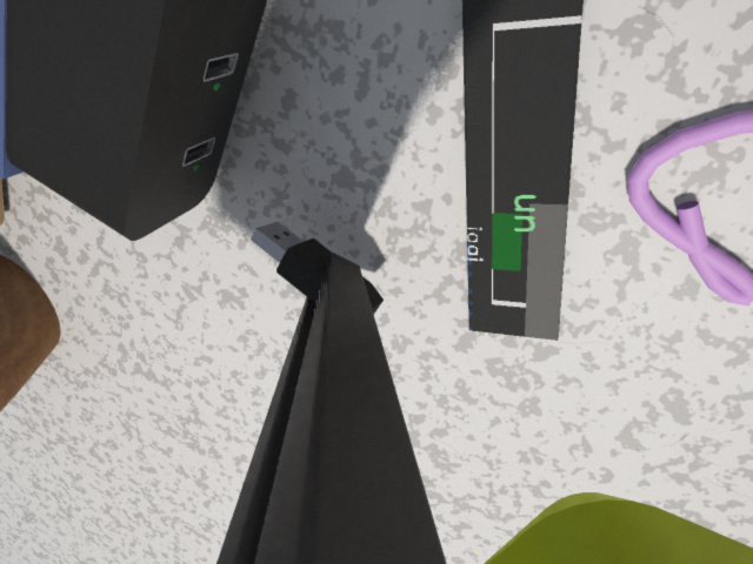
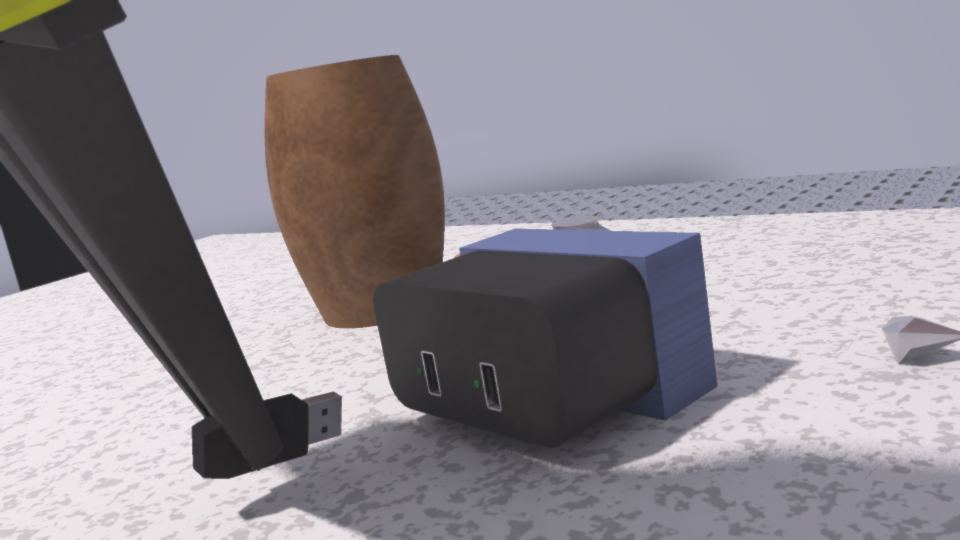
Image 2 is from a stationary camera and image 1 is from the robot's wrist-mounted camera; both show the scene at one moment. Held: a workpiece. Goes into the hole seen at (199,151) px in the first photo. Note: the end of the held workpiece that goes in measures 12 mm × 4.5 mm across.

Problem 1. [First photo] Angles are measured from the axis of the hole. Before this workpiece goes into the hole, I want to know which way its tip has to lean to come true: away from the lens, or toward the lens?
Toward the lens

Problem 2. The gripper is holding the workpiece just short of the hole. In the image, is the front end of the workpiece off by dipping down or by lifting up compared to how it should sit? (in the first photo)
up

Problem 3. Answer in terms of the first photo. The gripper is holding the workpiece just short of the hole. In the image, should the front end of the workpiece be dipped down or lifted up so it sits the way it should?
down

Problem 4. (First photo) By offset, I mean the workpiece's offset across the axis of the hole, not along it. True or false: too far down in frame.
True

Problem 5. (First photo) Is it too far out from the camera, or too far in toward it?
Too far out from the camera, 13.3 mm.

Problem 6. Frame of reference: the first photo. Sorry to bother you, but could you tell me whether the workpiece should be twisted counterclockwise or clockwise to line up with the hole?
Counterclockwise
